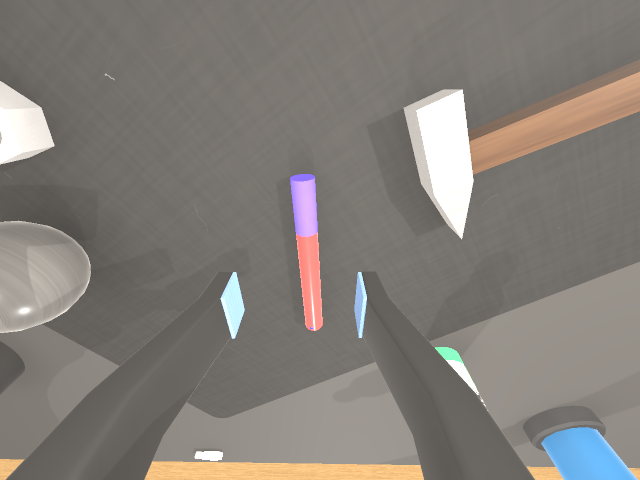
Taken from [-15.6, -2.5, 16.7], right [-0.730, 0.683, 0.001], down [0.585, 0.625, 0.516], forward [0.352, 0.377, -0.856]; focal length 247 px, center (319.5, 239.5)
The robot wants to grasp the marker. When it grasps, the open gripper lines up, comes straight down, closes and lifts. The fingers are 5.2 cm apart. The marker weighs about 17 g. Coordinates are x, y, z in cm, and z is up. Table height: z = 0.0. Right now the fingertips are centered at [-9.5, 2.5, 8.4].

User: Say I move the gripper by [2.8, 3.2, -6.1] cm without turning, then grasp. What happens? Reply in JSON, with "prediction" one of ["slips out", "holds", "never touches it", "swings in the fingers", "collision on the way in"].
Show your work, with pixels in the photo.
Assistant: Open fingertips: [273, 277] and [343, 277]
Their height above the table: 2.2 cm
Way in: clear.
Between the pads: nothing. They close 0.6 cm short of it.
Answer: {"prediction": "never touches it"}

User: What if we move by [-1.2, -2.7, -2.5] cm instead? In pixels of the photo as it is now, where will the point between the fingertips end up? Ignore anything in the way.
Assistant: [280, 212]

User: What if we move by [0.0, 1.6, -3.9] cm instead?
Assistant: [322, 261]

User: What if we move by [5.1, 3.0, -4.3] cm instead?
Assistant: [282, 308]
